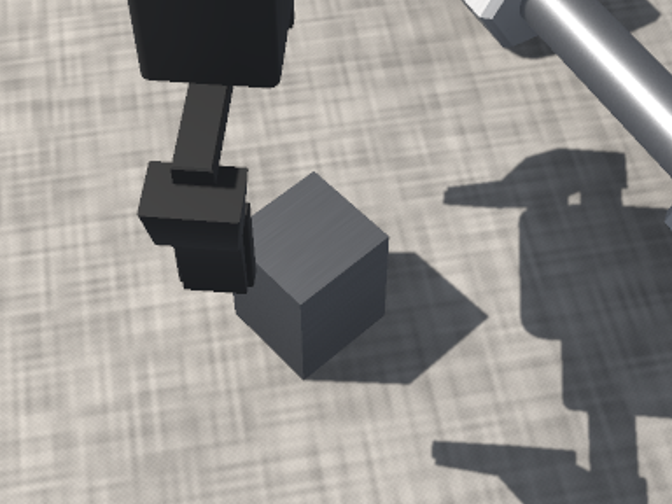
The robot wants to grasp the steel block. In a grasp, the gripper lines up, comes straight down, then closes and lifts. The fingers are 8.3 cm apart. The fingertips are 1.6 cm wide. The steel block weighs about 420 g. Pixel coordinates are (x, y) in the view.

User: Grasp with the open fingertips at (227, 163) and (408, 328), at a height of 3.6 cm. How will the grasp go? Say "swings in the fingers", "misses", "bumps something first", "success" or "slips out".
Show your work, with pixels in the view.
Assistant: Way in: clear.
The fingers overlap it by 0.9 cm from their tips.
Width at the pads: 3.3 cm
Once gripped, the pads press on it head-on.
Weight: about 420 g
Center of mass: (308, 276), 0.4 cm horizontally from the middle of where it's gripped
The pads can hold that.
Answer: success
